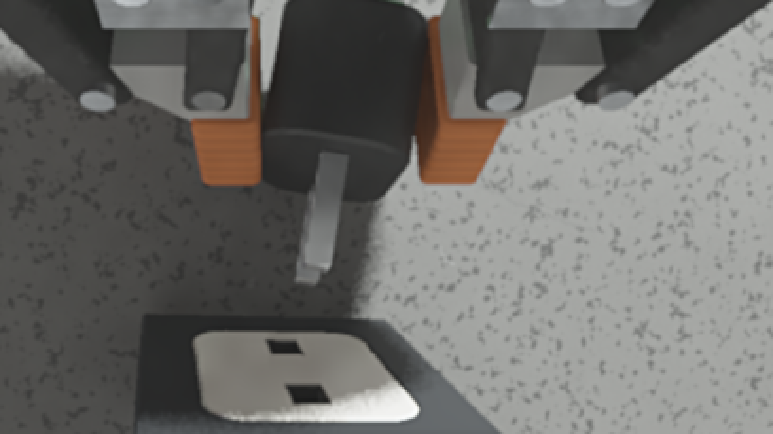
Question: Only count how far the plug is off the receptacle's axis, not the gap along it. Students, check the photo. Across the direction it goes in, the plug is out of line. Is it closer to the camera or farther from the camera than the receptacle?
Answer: Farther
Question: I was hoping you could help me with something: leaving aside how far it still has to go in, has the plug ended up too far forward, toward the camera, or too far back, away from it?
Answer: back
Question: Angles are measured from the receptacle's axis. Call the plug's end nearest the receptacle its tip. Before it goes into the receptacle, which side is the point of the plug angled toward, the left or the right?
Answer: It's angled toward the left.
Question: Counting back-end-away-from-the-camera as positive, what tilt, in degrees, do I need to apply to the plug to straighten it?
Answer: -20 degrees
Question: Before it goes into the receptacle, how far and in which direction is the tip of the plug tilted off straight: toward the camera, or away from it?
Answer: 20° toward the camera
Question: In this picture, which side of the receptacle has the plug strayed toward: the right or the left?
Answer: It has strayed toward the right.
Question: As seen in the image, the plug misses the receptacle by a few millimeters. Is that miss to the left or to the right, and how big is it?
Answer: To the right, 1 mm
